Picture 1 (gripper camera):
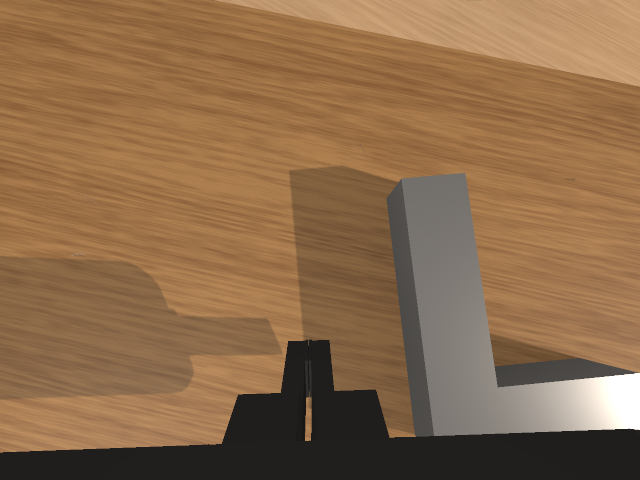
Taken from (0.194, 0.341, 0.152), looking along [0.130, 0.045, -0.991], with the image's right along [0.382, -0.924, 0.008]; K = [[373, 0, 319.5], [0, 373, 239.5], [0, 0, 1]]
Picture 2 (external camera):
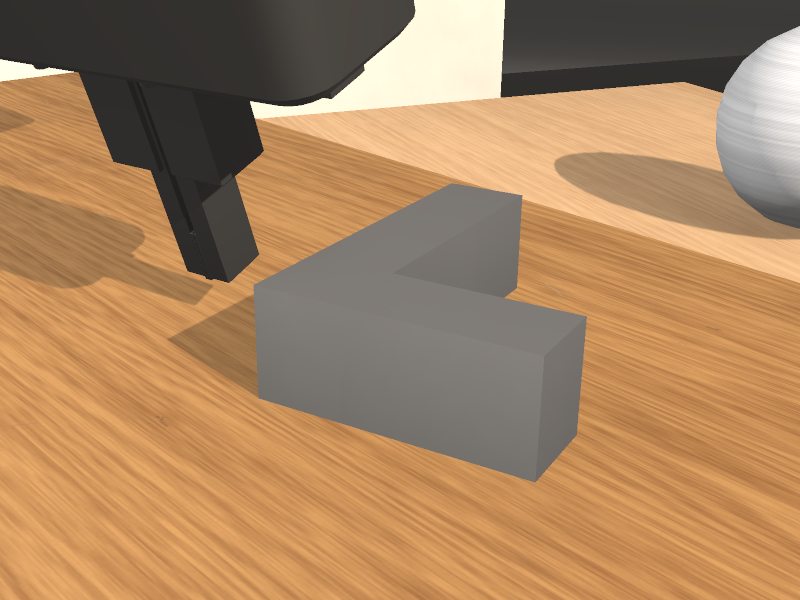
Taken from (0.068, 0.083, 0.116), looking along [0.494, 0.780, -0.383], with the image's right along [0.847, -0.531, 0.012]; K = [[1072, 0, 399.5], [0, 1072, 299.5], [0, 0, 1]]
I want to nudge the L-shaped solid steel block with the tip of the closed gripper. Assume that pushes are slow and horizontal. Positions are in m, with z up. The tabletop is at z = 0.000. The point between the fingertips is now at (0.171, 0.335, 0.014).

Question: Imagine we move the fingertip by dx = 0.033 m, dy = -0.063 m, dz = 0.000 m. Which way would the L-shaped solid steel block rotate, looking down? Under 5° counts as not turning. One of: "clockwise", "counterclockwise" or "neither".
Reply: neither
